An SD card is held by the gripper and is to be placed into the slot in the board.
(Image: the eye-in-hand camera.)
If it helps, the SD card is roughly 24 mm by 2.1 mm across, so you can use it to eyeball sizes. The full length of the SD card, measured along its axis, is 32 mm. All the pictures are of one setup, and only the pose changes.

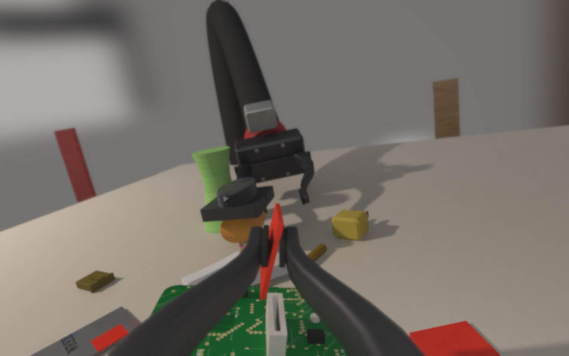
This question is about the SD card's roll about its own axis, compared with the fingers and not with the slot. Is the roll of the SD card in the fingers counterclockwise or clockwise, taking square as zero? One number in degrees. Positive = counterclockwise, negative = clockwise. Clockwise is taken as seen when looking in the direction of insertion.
+4
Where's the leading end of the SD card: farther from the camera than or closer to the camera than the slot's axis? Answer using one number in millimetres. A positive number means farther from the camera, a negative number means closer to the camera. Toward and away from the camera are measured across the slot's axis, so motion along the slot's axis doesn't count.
-4.6
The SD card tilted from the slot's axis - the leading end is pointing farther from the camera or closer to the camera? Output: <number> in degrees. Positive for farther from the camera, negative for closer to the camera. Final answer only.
0

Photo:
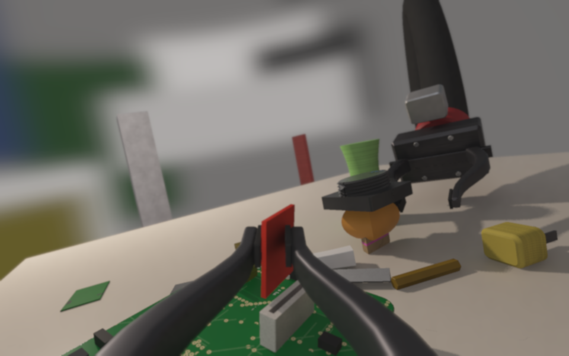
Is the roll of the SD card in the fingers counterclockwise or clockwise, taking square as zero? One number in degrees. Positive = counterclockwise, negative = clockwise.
-28
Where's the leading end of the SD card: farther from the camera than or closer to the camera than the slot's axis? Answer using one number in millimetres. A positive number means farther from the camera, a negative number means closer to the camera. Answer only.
+7.0
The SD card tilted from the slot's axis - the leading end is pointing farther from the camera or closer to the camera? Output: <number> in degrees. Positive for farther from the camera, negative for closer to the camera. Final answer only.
+1

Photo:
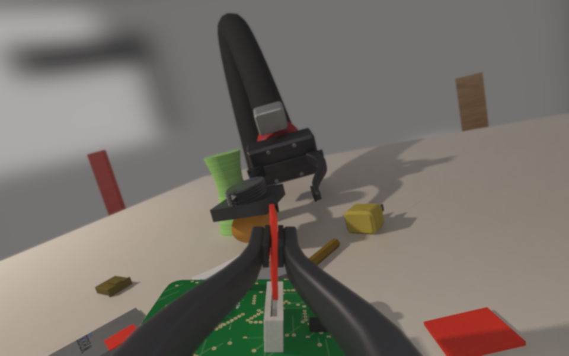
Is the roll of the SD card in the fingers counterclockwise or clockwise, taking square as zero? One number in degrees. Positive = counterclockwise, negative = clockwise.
+4
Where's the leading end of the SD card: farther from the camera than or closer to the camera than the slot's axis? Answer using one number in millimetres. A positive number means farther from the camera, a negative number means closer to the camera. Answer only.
-2.5
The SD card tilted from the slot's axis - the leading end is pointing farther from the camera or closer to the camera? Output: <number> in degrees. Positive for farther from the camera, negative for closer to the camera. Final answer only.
-3

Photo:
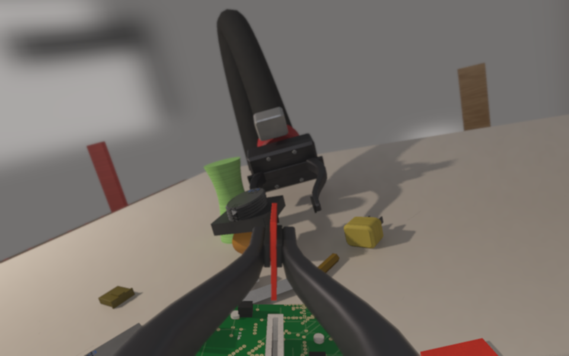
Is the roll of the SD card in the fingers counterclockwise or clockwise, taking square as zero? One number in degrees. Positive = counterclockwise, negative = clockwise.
0
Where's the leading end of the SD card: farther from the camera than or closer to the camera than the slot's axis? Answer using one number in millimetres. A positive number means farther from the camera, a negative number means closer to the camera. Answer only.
0.0
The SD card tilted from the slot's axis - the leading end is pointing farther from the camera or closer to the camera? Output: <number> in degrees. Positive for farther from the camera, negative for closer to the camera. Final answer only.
0

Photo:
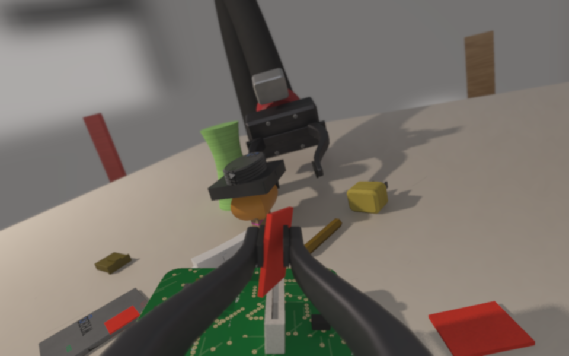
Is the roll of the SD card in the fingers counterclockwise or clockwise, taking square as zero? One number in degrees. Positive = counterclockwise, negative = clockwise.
-22
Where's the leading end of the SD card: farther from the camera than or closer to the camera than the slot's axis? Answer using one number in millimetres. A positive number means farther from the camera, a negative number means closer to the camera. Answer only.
+2.1
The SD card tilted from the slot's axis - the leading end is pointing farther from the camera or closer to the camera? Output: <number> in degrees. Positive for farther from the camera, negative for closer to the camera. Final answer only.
-13

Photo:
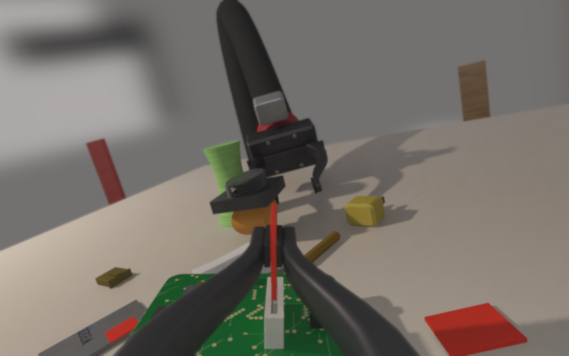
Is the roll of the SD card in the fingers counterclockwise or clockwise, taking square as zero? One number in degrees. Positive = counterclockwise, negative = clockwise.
0
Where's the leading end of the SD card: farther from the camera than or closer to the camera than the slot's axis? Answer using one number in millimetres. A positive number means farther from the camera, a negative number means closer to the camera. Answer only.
0.0
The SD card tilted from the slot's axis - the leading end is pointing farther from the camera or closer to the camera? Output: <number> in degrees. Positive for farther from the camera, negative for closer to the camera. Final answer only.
0

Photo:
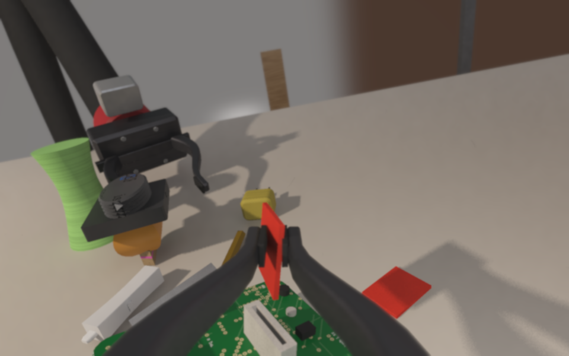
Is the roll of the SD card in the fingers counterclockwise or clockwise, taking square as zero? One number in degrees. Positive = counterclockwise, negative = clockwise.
+18
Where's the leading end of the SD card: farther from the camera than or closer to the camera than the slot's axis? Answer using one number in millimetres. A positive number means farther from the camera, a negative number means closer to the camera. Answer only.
+11.2
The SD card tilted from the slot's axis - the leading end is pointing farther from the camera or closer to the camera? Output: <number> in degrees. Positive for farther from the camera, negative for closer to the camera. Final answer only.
-1

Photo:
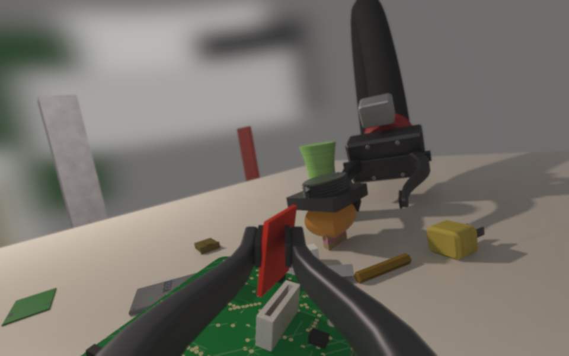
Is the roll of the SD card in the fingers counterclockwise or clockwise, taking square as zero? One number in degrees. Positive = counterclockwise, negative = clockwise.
-29
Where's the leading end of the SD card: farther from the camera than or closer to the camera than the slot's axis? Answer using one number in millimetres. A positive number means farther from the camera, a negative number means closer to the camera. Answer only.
-1.4
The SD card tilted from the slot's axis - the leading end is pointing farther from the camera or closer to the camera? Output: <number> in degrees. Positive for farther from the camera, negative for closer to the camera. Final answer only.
+1
